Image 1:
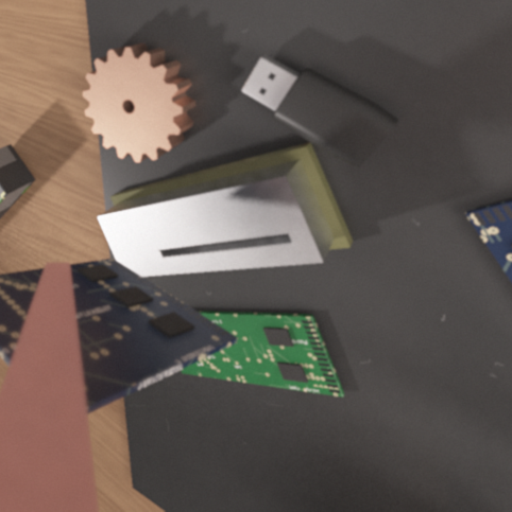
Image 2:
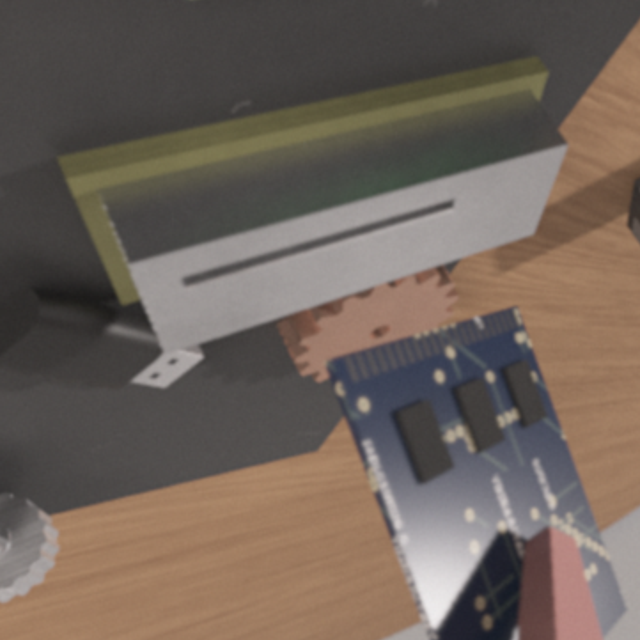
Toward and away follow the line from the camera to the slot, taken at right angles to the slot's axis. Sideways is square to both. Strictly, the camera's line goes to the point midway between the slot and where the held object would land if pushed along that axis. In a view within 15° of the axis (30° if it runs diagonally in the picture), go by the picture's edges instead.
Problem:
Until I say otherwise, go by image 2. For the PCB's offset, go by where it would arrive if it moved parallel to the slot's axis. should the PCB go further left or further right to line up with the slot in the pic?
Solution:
further left
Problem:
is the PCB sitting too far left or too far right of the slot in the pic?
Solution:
too far right
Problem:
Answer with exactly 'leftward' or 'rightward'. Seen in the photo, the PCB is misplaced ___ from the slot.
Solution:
rightward
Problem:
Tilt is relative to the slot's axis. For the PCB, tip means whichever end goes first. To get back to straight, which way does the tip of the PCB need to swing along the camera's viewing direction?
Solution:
Away from the camera
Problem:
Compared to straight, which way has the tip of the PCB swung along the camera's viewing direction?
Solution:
Toward the camera
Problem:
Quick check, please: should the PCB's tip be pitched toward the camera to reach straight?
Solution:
No
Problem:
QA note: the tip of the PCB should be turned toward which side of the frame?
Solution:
Left
